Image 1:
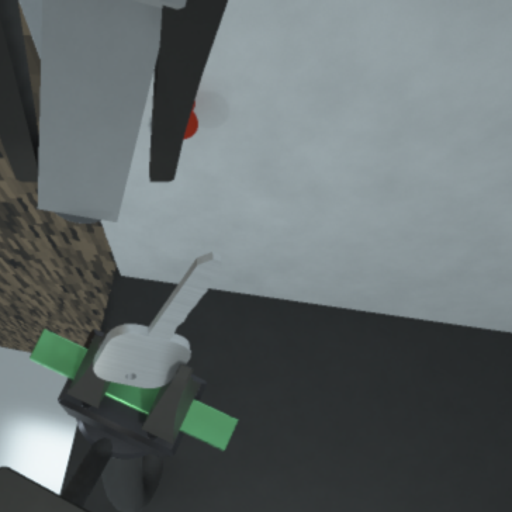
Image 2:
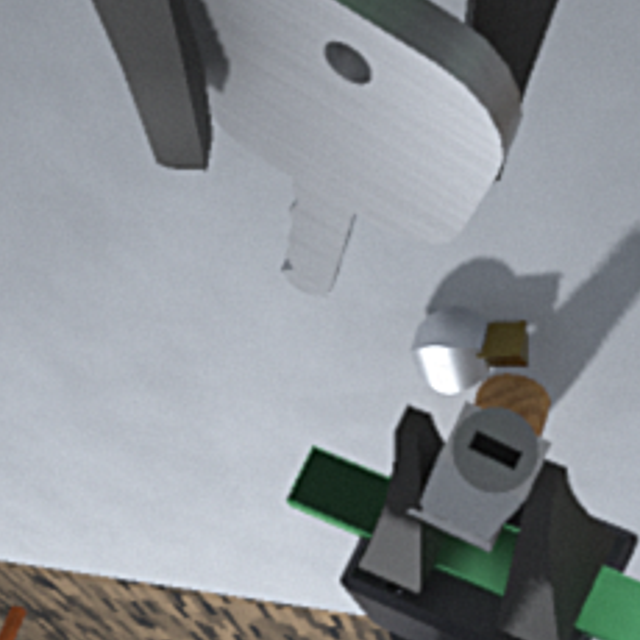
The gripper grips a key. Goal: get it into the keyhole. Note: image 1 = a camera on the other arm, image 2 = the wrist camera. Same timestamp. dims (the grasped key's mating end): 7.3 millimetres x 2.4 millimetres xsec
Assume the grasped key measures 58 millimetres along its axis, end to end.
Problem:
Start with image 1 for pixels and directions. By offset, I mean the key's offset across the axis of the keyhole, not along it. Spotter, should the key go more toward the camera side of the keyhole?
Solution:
Yes
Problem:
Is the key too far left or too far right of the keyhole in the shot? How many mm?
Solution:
Right, 31.3 mm
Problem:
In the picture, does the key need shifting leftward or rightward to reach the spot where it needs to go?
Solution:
It needs shifting leftward.
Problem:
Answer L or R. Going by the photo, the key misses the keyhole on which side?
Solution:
R
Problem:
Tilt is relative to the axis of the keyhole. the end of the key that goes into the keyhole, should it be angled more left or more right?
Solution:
left
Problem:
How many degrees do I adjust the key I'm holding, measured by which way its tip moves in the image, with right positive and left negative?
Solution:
-8°
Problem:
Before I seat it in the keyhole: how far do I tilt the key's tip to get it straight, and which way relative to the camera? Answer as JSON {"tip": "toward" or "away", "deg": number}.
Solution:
{"tip": "toward", "deg": 7}
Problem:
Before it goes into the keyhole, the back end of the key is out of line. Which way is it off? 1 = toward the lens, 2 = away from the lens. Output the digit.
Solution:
1
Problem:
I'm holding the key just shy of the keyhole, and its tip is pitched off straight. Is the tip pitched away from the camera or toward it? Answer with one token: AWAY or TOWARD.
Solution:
AWAY
